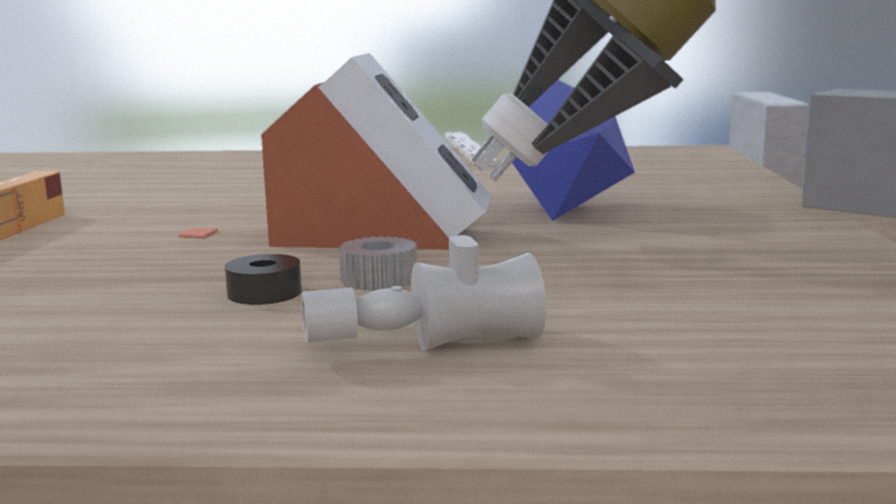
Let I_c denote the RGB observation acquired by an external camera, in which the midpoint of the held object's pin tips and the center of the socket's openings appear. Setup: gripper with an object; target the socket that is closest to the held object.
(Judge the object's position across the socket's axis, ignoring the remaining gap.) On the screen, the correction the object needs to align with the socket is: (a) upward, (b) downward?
(a) upward
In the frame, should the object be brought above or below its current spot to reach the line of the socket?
Above
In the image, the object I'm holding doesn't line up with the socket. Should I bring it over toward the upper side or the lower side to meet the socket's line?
upper
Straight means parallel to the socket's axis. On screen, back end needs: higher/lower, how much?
Lower, 10°
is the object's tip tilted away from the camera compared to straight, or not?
no
